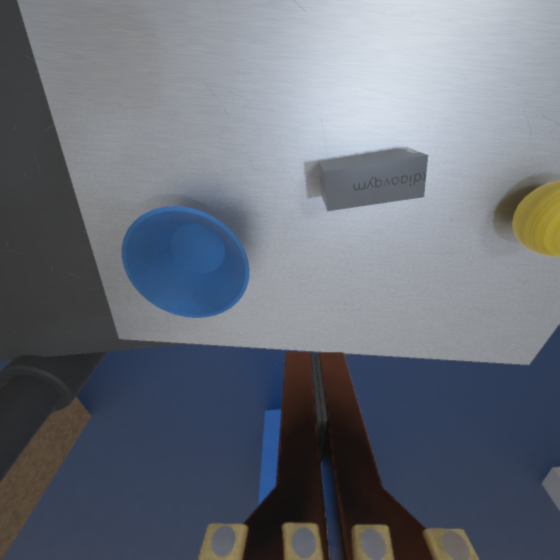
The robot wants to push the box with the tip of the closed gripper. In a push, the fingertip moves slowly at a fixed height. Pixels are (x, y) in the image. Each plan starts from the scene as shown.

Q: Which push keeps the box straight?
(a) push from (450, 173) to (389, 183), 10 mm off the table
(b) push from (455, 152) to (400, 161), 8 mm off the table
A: (b)

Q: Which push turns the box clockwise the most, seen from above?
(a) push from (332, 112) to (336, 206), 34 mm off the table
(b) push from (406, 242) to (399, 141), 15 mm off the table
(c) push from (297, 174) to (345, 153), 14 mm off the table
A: (c)

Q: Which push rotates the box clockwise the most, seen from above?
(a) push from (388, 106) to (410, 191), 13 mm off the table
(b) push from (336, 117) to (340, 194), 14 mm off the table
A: (a)
